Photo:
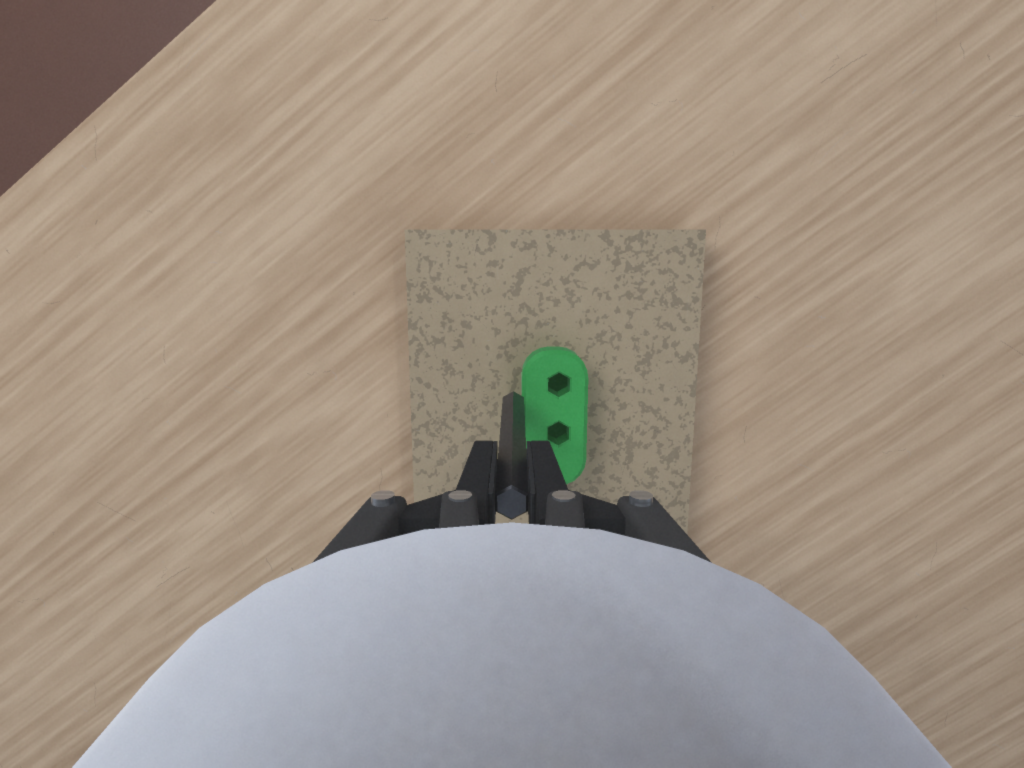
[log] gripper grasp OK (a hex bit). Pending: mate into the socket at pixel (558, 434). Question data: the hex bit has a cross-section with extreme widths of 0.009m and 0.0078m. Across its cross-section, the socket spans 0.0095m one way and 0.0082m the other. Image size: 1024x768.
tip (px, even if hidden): (513, 402)
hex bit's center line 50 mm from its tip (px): (512, 453)
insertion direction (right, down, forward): [0.01, -0.19, 0.98]
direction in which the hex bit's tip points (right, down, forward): [0.01, -0.26, 0.97]
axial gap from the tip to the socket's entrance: 5.0 mm
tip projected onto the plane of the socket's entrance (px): (513, 399)
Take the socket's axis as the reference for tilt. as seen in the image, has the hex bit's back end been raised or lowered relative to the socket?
it's been lowered.
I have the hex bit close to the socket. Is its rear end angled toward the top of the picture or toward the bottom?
Bottom
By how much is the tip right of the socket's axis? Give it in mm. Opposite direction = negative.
-17.3
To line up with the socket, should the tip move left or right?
right
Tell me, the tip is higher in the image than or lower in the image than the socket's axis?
higher
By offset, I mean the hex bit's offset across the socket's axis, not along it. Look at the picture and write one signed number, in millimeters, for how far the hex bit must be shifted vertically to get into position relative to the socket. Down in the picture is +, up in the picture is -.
+13.5 mm
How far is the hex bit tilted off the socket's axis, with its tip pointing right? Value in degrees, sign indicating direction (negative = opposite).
0
